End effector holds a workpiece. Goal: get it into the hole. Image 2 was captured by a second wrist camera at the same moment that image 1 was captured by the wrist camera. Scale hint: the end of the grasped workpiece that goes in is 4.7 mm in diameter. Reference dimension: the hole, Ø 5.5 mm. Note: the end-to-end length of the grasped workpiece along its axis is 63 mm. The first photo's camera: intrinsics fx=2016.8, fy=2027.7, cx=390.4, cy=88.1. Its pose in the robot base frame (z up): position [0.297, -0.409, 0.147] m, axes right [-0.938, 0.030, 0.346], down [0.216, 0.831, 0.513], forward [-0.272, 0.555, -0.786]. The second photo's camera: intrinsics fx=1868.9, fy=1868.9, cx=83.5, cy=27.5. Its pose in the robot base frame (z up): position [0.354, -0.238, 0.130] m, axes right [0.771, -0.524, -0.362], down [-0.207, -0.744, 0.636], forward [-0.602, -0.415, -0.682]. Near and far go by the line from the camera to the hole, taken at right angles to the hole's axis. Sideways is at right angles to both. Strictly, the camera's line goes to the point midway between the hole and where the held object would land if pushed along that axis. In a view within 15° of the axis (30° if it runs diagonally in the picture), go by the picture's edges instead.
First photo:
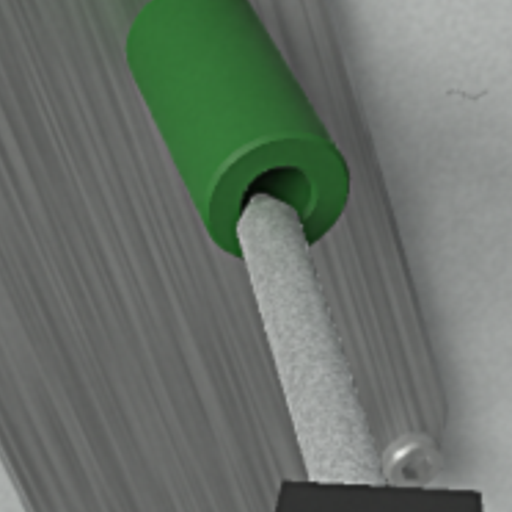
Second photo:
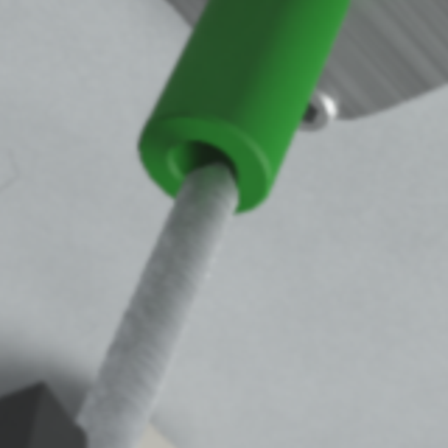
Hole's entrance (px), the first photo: (278, 200)
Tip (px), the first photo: (260, 201)
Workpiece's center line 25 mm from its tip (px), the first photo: (335, 440)
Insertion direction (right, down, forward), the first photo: [-0.35, -0.51, 0.79]
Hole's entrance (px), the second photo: (202, 167)
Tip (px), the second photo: (219, 170)
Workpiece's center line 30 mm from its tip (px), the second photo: (107, 431)
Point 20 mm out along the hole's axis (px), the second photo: (119, 347)
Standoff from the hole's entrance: 0 mm
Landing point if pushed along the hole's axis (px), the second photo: (220, 168)
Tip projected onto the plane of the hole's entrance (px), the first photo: (259, 199)

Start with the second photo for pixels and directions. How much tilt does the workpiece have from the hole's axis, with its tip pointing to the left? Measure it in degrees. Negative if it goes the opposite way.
1

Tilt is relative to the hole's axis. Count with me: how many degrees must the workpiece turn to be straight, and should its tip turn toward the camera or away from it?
7 degrees, toward the camera.

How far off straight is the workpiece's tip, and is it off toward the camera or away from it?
7°, away from the camera

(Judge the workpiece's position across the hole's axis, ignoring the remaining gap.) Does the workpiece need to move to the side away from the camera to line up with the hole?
Yes

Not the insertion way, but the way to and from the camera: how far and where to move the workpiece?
1 mm farther from the camera
